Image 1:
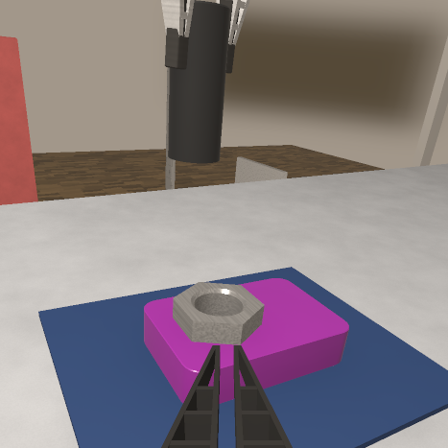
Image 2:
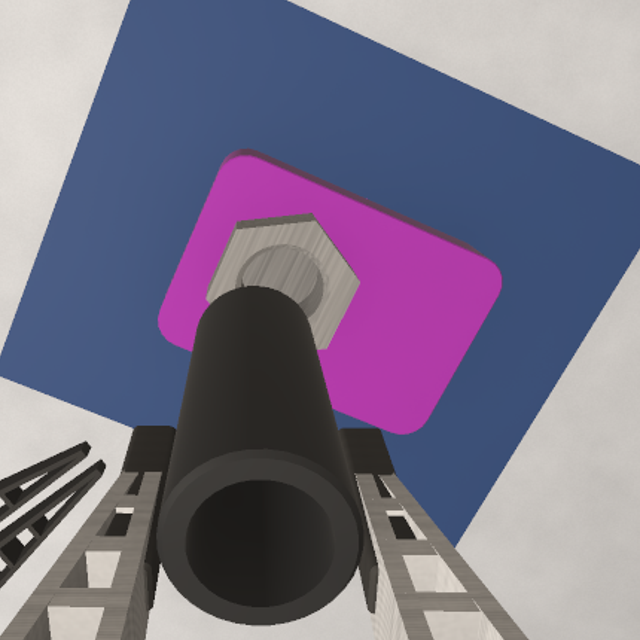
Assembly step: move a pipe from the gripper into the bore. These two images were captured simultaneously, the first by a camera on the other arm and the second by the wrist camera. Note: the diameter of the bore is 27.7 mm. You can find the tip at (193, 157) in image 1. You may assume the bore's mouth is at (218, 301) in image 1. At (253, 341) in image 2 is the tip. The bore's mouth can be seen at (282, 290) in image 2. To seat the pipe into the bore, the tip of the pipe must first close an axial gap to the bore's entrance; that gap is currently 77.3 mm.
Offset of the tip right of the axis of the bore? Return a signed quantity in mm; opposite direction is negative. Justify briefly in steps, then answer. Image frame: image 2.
Tip at (253, 341), bore at (282, 290)
Gap along the axis ≈ 77.3 mm
Pushed straight in, it lands at (251, 249)
Its miss has a component of 26.8 px left
Scale that way ≈ 3.04 px/mm
Offset = 26.8 / 3.04 = 8.8 mm
So: -8.8
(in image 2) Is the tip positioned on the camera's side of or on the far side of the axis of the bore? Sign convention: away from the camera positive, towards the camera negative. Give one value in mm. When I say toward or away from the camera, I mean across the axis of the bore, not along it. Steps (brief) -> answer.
Image 2: tip at (253, 341), bore at (282, 290)
Image 1: tip at (193, 157), bore at (218, 301)
Let g be the gap along the axis, d the offset away from image 2's camera, and s the offset to the right in image 2
s ≈ -8.8 mm
In image 2 it looks 9.5 mm out along the axis: 0.32 g + 0.95 d + 0.06 s = 9.5
In image 1 it looks 67.2 mm out along the axis: 0.87 g - 0.24 d + 0.43 s = 67.2
Solving: g = 77.3 mm, d = -15.5 mm
So: -15.5
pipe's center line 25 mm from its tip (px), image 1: (196, 100)
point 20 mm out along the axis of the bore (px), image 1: (221, 269)
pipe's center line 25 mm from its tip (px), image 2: (255, 398)
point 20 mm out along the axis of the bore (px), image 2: (286, 311)
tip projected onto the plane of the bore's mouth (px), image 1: (187, 299)
